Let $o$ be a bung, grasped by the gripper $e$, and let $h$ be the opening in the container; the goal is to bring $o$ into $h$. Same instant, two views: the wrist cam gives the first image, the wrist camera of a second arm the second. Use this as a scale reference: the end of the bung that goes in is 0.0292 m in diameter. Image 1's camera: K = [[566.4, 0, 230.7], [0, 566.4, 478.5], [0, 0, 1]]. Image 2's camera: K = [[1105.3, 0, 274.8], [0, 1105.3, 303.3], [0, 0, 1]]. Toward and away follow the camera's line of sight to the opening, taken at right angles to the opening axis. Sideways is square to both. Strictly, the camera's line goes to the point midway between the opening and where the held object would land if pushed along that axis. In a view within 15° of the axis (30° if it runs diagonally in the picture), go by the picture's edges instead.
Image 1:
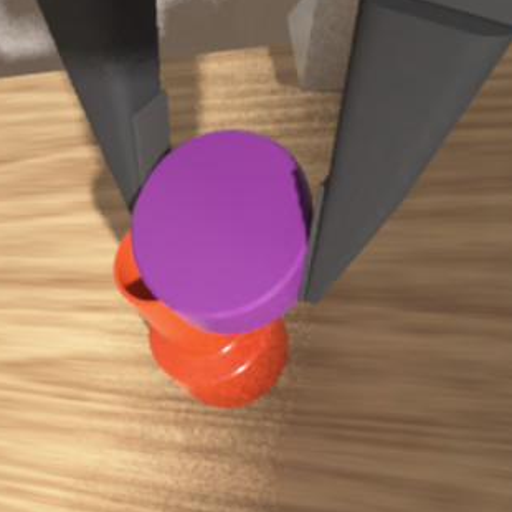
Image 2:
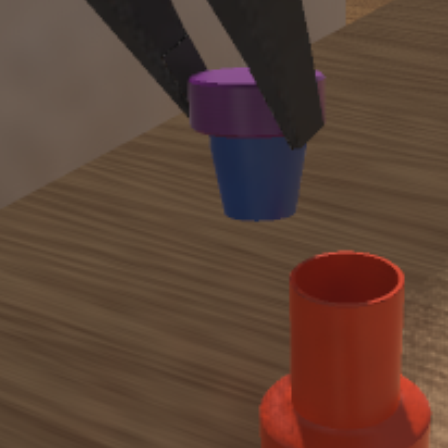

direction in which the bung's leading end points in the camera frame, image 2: [0.02, 0.95, 0.33]
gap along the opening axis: 6.9 mm
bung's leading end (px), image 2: (260, 212)
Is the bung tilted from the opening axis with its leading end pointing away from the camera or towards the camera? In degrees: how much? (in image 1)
11° away
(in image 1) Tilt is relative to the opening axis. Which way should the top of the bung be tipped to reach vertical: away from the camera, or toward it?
away
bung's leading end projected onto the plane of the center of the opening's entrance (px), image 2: (260, 232)
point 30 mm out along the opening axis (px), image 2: (348, 181)
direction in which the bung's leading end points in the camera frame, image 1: [0.24, 0.01, 0.97]
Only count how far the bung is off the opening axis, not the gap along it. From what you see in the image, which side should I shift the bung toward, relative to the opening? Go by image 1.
The left
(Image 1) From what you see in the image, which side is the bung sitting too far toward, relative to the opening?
The right
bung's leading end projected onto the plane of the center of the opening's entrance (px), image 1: (261, 299)
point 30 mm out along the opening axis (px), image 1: (111, 197)
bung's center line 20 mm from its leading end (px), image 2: (258, 148)
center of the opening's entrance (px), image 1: (158, 258)
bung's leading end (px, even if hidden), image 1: (255, 287)
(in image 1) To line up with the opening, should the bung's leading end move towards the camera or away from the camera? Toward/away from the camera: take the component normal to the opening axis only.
away
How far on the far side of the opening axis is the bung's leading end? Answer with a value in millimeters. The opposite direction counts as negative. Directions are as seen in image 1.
-34.6
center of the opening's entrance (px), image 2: (346, 277)
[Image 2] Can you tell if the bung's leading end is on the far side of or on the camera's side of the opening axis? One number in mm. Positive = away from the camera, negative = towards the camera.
30.1
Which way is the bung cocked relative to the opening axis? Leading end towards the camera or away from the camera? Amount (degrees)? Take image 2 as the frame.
11° towards
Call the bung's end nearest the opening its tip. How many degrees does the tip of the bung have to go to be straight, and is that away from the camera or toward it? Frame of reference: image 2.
11°, away from the camera
